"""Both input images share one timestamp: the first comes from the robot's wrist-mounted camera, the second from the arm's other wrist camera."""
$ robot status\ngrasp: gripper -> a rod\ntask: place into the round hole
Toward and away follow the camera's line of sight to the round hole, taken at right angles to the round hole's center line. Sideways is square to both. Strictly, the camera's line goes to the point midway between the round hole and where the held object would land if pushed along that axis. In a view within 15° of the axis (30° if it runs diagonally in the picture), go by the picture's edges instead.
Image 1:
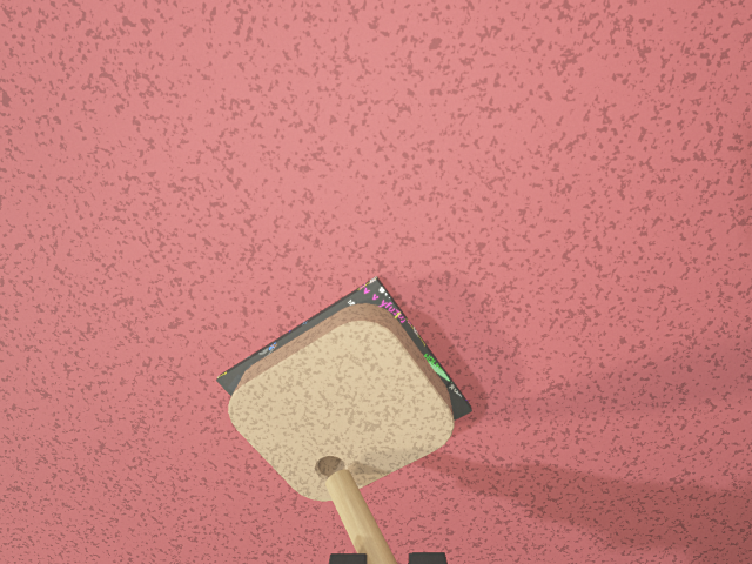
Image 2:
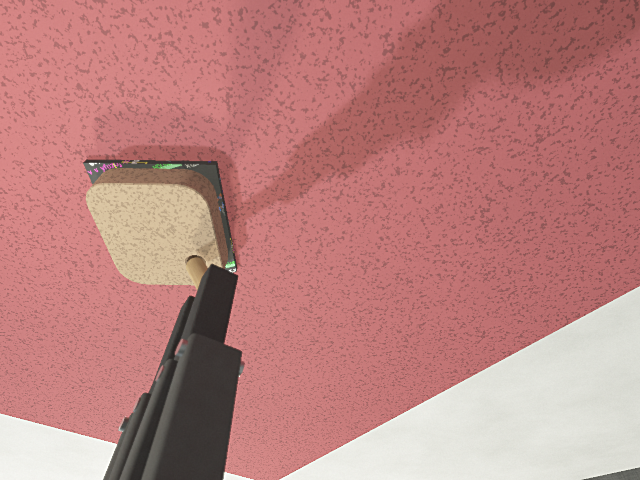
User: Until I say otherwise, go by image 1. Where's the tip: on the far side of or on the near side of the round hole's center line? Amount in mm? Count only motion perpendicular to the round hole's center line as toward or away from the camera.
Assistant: near side, 0.7 mm
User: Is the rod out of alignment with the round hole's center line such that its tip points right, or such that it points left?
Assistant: left
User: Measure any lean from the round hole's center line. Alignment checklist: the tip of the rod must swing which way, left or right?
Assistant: right
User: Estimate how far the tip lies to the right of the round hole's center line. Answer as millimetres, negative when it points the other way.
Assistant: +2.5
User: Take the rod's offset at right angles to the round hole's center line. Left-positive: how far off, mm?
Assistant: -2.5 mm
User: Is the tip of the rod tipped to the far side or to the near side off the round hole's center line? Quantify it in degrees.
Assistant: near side, 13 deg
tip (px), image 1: x=337, y=478
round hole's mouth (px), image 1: x=331, y=468
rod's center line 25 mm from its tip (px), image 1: x=375, y=555
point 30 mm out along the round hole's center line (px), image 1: x=317, y=554
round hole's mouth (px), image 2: x=196, y=263
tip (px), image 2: x=195, y=266
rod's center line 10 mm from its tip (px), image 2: x=200, y=274
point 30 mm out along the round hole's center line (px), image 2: x=177, y=312
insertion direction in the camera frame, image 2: [0.02, -0.65, 0.76]
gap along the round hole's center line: 4.3 mm
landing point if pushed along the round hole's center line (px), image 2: x=197, y=259
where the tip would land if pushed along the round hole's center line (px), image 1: x=339, y=468
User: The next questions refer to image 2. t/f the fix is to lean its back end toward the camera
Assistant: false
